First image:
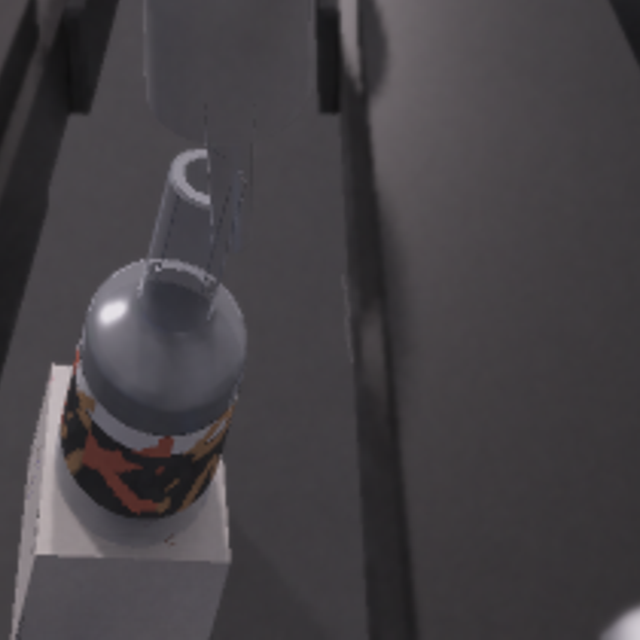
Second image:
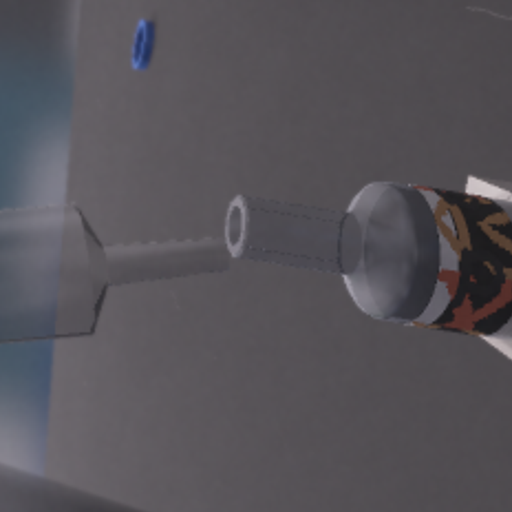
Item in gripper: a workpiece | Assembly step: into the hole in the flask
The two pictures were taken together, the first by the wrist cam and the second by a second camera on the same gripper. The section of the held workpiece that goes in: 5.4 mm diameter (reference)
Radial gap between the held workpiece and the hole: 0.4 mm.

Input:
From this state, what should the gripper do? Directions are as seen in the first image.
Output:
Tilt the workpiece's back end 13.2 deg to the right and 6.1 deg away from the viewer, pivoting on its tip. Shift the workpiece 4.4 mm to the left and 15.2 mm away from the viewer. Then slide it straight in.
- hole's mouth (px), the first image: (208, 176)
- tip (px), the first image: (231, 236)
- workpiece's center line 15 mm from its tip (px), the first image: (229, 117)
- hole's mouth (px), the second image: (235, 225)
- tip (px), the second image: (224, 253)
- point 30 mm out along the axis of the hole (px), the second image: (45, 195)
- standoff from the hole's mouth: 6.3 mm
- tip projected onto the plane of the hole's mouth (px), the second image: (270, 261)
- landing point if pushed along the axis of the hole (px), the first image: (218, 287)
